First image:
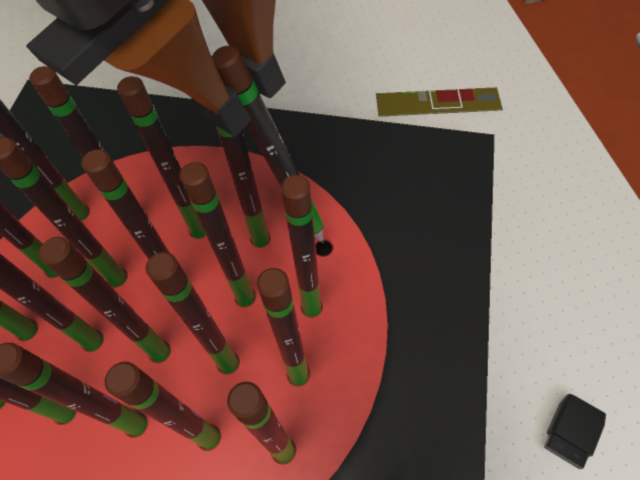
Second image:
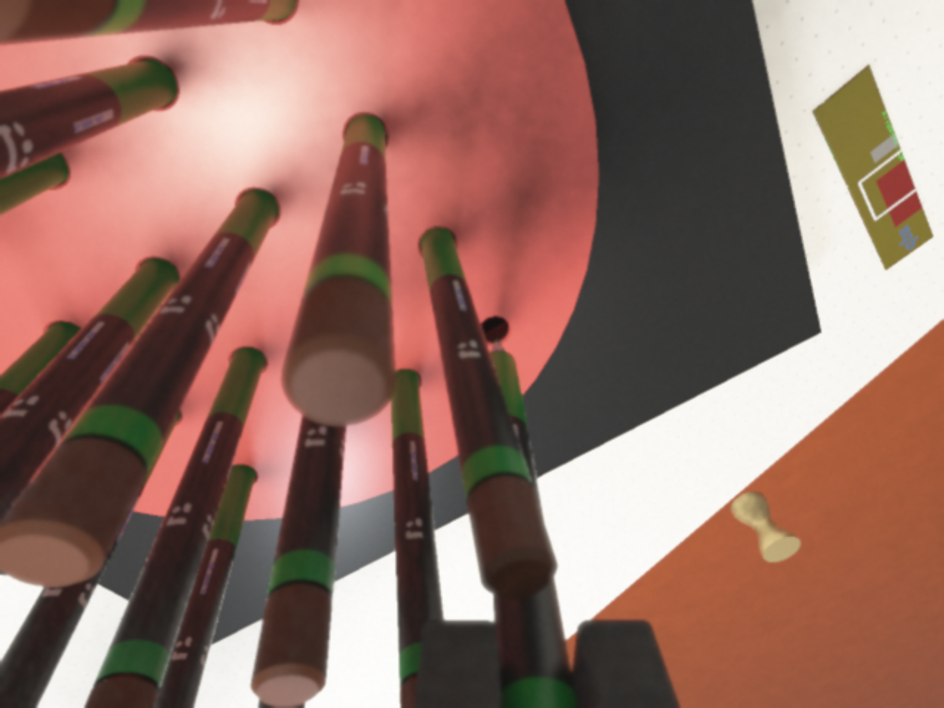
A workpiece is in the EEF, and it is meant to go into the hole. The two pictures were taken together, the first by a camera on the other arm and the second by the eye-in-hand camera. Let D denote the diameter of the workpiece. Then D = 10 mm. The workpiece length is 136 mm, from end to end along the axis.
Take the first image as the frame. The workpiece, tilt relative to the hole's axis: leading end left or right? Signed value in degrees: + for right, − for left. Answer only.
12

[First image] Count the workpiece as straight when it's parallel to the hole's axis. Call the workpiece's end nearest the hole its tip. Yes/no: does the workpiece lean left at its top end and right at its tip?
yes

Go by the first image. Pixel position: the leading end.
(322, 242)

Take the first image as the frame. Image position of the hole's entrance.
(323, 247)

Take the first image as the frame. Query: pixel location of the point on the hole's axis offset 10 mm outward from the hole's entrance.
(322, 238)

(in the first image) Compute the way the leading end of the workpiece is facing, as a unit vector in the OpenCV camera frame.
[0.22, 0.45, 0.87]

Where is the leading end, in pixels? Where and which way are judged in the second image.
(496, 340)

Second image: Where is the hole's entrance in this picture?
(494, 330)

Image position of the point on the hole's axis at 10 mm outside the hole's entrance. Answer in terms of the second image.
(500, 346)

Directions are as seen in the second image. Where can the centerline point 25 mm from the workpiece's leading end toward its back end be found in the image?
(500, 374)

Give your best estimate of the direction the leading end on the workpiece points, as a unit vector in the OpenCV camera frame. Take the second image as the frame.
[0.00, -0.41, 0.91]

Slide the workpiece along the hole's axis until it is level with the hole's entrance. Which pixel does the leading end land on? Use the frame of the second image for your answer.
(493, 331)

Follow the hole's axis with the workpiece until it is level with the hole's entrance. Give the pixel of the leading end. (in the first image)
(323, 247)

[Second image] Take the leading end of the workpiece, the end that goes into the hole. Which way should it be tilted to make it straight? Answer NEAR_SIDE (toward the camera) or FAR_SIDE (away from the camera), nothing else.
NEAR_SIDE

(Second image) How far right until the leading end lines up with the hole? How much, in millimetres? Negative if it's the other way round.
0.3

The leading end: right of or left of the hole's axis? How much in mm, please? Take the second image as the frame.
0.3 mm left
